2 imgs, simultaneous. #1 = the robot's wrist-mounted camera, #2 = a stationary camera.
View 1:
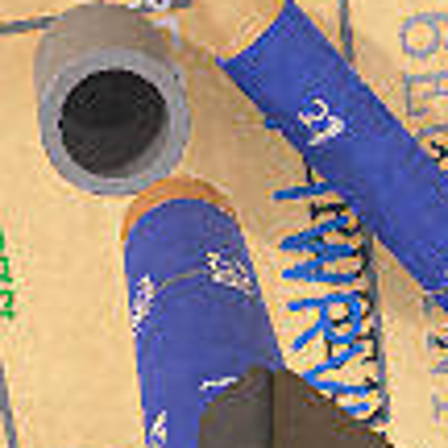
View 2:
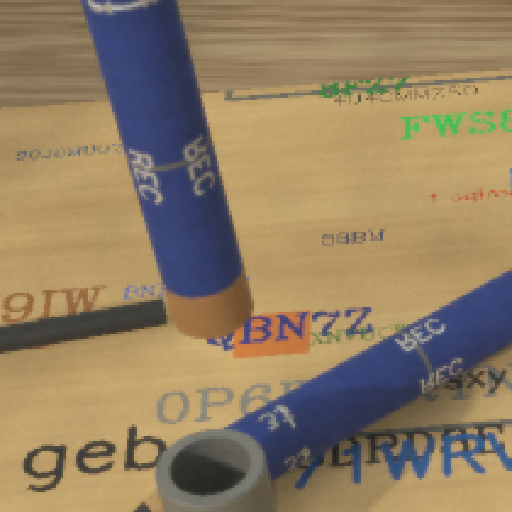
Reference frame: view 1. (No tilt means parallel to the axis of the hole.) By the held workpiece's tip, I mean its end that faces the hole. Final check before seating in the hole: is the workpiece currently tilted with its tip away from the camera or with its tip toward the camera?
It is tilted with its tip 2° away from the camera.

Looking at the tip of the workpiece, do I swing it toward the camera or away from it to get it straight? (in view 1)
Toward

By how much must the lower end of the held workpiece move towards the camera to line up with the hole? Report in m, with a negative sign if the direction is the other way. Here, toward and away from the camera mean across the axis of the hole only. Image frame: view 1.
0.006

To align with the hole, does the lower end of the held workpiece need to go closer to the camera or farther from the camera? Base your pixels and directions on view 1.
closer

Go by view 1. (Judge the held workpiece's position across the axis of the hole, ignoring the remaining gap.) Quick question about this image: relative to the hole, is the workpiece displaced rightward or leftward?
It's displaced rightward.

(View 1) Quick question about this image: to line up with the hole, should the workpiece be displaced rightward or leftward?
It should be displaced leftward.
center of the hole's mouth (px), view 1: (114, 124)
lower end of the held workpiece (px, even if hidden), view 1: (179, 232)
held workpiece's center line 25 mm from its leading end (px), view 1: (194, 297)
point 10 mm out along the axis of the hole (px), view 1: (119, 144)
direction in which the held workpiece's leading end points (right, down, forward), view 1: [-0.10, -0.40, 0.91]
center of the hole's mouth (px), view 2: (210, 466)
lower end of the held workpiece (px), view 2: (214, 315)
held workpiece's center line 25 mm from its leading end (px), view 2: (184, 205)
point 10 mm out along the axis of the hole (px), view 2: (201, 426)
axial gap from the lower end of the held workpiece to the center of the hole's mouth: 0.032 m
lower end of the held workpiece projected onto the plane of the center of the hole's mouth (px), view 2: (241, 444)
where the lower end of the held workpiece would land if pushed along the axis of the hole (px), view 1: (157, 159)
